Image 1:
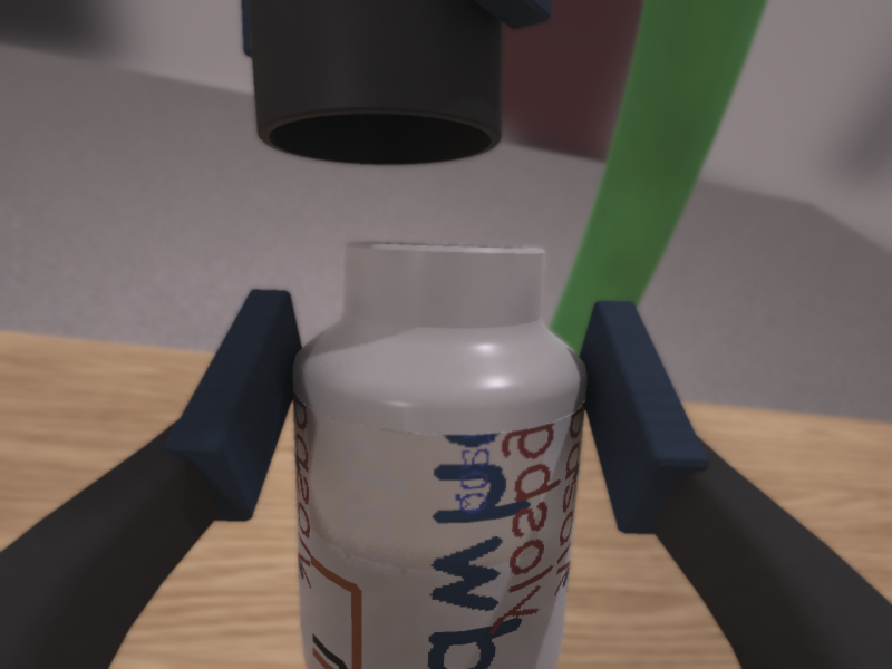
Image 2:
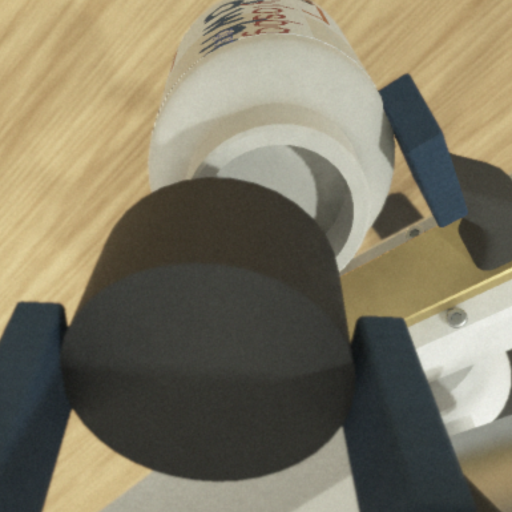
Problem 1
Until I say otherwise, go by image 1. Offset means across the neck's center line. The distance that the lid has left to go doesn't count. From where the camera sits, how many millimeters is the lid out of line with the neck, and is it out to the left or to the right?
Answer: 9 mm, to the left
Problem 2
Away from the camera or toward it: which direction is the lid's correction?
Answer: Toward the camera.
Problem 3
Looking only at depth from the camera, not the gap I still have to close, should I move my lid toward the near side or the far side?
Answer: Toward the near side.
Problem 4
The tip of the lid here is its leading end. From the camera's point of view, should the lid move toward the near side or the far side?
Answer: Toward the near side.
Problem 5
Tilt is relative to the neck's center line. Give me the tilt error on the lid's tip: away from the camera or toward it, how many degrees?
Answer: Toward the camera, 2°
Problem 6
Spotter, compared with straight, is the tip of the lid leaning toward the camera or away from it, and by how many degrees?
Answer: Toward the camera, 2°
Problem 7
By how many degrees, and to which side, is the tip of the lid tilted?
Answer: 2° to the right
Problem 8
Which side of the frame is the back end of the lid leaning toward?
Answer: Left
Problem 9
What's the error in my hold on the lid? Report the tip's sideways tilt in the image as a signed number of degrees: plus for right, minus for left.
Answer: 2°
